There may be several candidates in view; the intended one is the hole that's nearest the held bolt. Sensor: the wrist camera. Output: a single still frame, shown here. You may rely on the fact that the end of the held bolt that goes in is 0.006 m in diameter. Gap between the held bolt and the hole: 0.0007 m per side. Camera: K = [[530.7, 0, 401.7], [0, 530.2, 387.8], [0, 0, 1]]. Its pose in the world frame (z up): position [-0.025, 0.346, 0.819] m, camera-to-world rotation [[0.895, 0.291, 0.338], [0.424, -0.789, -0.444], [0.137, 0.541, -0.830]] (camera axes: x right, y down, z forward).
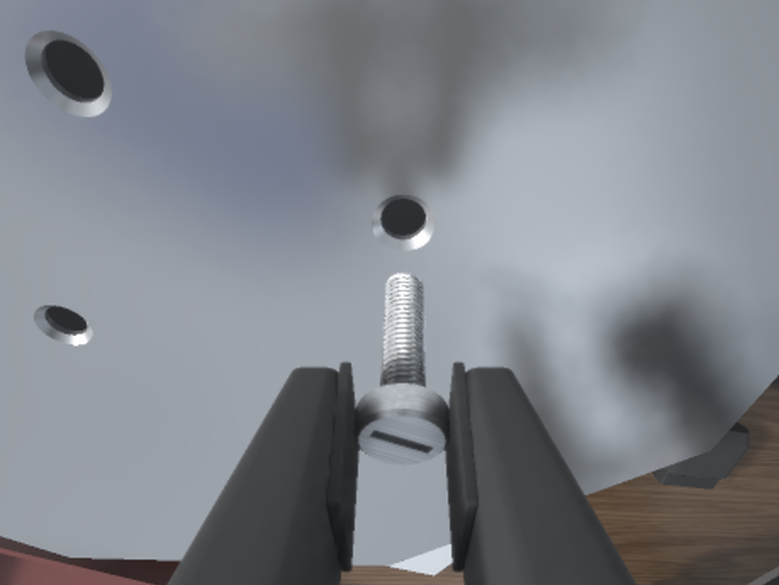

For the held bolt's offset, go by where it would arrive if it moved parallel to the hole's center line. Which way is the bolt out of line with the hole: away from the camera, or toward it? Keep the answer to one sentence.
It is out of line away from the camera.
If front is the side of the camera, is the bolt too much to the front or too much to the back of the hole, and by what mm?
Too much to the back, 4.2 mm.
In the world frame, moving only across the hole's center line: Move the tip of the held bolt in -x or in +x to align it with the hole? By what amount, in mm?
-x, 2.0 mm
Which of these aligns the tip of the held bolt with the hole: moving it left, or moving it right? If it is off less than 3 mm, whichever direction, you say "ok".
ok
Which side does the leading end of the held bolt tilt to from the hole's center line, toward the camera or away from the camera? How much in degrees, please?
Toward, 1°
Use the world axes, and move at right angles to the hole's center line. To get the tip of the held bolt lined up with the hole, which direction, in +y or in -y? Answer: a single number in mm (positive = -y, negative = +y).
-3.5
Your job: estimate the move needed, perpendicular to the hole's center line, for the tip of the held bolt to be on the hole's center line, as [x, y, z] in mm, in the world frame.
[-2.0, 3.5, 1.1]
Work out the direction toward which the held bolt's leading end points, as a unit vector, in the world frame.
[0.01, 0.33, -0.95]
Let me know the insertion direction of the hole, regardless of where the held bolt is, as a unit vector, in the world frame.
[0.00, 0.30, -0.95]
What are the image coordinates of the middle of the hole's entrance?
(403, 224)
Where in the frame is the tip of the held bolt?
(404, 287)
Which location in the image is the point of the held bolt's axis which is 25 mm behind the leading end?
(402, 419)
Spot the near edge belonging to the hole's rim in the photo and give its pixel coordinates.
(403, 202)
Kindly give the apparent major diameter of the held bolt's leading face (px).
38 px
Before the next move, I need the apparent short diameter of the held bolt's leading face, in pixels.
30 px
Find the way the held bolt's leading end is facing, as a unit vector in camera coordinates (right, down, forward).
[0.01, -0.77, 0.64]
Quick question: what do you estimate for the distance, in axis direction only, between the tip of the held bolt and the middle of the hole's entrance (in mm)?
10.6 mm
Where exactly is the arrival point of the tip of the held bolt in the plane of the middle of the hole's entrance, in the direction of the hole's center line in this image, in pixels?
(404, 246)
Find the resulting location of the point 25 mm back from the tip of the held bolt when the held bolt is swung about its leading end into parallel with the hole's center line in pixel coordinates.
(405, 416)
